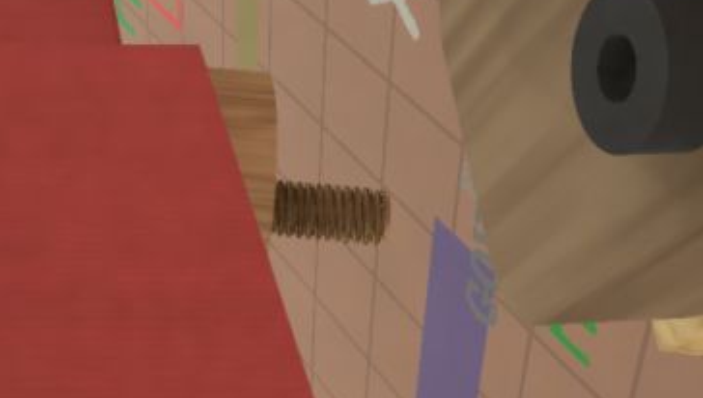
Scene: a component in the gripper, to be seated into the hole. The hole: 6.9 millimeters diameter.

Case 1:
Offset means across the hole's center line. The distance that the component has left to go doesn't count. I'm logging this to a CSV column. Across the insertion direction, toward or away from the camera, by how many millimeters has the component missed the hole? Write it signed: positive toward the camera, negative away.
-8.0

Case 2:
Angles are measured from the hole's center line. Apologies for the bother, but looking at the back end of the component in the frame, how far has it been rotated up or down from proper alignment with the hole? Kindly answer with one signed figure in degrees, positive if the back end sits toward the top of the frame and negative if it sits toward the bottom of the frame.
+7°

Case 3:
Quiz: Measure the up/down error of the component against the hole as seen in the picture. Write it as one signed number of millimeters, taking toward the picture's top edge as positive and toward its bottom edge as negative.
-14.0 mm

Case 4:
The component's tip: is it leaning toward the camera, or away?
toward
